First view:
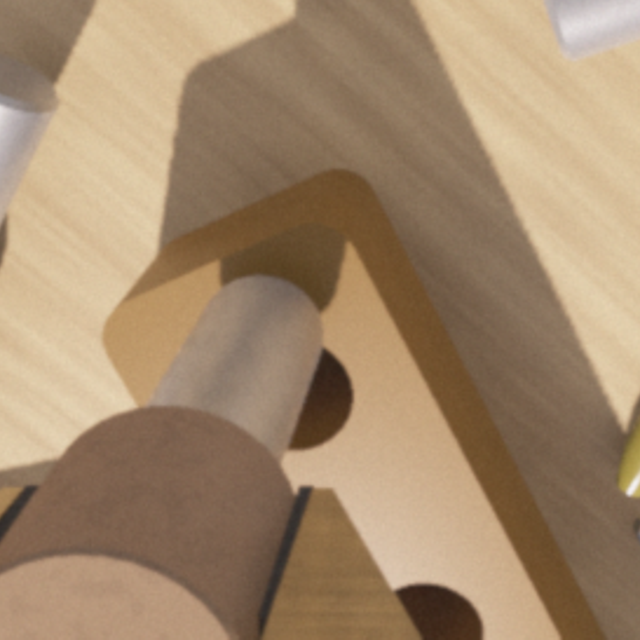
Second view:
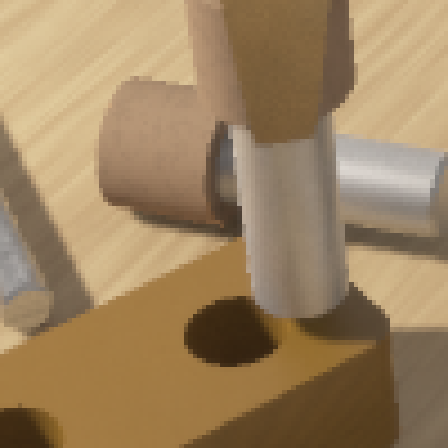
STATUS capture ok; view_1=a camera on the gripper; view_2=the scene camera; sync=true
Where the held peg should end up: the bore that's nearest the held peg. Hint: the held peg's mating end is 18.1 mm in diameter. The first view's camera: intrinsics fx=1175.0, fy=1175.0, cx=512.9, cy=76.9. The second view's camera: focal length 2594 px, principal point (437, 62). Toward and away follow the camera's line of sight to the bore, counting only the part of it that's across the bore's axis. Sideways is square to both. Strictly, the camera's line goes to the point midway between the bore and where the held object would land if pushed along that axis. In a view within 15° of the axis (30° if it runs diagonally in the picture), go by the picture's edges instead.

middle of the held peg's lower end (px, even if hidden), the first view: (263, 329)
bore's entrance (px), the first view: (291, 394)
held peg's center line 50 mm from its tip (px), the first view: (166, 533)
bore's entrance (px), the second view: (235, 331)
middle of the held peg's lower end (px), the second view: (301, 290)
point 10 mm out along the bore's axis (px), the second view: (230, 289)
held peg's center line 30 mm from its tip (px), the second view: (286, 162)
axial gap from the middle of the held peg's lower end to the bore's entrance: 4.7 mm
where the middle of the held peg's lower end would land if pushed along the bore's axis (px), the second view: (303, 310)
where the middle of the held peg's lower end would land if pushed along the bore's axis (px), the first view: (270, 316)

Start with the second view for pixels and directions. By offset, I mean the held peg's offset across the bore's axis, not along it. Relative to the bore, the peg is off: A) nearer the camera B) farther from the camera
B

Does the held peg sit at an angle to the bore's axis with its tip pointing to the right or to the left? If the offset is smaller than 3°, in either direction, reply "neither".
neither

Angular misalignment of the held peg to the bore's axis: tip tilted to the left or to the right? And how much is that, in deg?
0°

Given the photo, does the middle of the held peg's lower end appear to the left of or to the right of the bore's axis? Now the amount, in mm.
right, 12.9 mm

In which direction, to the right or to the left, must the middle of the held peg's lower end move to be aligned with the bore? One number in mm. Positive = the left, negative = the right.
12.9
